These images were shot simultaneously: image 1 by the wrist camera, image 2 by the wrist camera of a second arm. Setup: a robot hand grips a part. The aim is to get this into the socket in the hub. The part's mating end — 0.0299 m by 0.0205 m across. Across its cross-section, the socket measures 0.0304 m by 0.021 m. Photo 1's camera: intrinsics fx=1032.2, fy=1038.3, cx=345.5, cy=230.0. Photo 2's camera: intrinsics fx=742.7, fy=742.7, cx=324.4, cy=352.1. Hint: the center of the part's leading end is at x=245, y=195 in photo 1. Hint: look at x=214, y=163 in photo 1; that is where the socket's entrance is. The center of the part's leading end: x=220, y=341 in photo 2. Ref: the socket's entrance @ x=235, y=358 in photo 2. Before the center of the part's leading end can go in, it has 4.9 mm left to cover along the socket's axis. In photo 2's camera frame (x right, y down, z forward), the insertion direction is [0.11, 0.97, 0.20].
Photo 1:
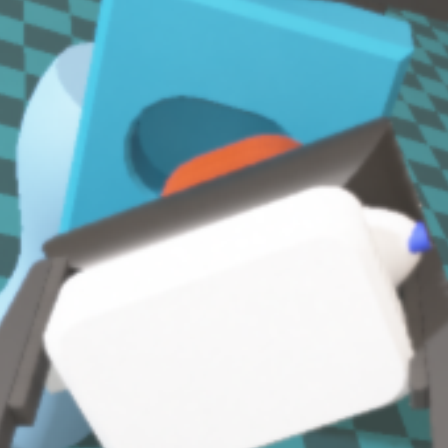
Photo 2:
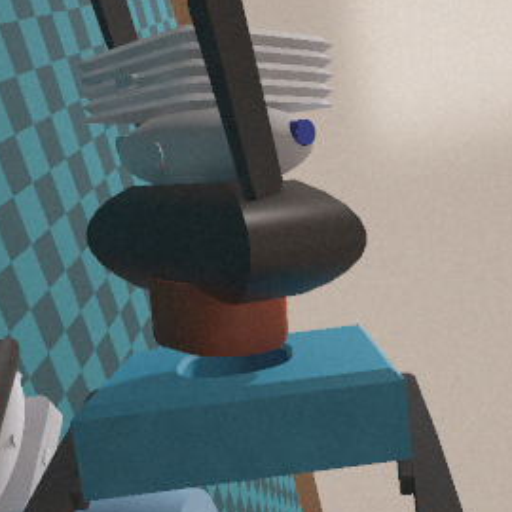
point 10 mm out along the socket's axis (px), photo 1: x=208, y=189
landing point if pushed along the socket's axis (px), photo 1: x=247, y=183

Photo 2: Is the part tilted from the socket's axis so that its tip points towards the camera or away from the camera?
away
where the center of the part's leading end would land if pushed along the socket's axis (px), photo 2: x=223, y=366

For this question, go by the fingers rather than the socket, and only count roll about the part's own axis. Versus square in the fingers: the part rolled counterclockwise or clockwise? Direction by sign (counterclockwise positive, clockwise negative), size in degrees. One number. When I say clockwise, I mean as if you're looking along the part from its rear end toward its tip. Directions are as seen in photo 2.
16.7

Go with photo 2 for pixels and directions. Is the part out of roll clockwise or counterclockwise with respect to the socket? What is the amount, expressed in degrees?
counterclockwise, 36.7 degrees

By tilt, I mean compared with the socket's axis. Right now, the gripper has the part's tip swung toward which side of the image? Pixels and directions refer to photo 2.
Left
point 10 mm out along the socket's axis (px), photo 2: x=229, y=309

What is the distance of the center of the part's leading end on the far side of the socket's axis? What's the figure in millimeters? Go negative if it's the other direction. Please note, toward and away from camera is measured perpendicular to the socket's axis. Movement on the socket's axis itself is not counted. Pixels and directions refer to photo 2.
-6.5

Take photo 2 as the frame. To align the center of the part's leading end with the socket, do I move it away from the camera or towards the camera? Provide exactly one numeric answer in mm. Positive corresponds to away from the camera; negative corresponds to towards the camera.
6.5
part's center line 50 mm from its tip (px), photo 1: x=235, y=352
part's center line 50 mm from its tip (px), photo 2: x=199, y=65

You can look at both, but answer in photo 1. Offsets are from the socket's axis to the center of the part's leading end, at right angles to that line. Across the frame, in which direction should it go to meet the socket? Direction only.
left

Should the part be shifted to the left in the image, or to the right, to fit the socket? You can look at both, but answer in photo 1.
It should be shifted to the left.
